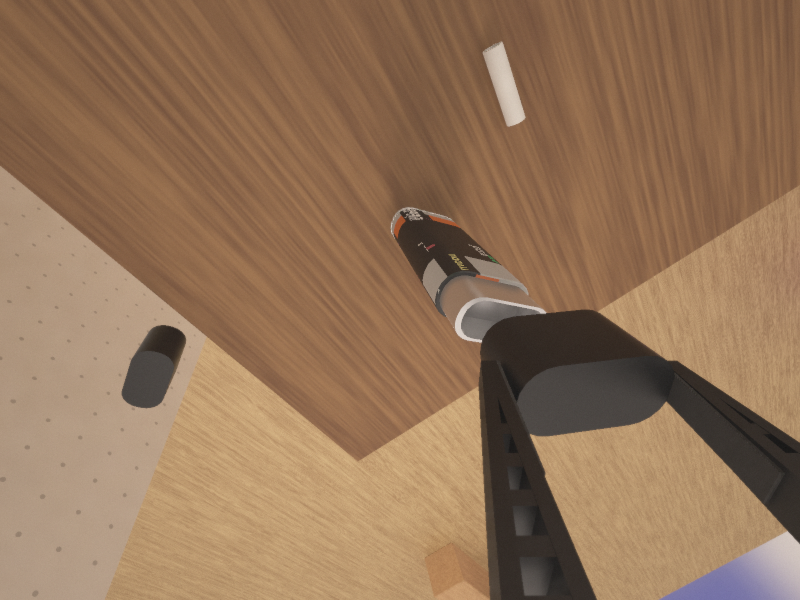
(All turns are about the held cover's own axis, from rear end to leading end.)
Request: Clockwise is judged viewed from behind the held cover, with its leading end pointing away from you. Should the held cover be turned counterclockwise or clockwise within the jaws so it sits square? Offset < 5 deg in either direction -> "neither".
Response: neither
